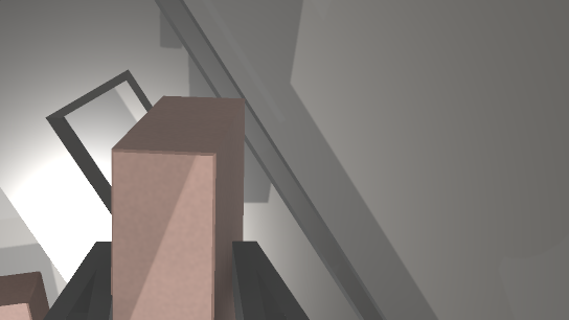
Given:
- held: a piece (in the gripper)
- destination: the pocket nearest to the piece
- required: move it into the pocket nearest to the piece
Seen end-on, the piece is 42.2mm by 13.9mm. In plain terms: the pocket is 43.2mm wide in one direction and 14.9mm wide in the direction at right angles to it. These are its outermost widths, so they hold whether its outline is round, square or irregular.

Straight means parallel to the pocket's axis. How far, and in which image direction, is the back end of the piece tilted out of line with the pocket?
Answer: 5° to the left
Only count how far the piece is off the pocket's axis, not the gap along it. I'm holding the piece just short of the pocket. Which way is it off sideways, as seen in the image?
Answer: Right.
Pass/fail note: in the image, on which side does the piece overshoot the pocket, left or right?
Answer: Right
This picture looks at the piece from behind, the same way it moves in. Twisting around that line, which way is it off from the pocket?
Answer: Clockwise.
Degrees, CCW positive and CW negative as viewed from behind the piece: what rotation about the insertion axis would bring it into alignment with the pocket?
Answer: 32°
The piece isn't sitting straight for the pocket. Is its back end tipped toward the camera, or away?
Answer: Toward
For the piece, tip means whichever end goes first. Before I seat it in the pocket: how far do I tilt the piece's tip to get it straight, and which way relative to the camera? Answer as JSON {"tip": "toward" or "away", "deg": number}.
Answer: {"tip": "toward", "deg": 9}
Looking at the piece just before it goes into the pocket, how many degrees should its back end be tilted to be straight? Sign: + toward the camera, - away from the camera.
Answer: -9°
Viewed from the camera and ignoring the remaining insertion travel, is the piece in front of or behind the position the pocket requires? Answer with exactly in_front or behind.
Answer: in_front
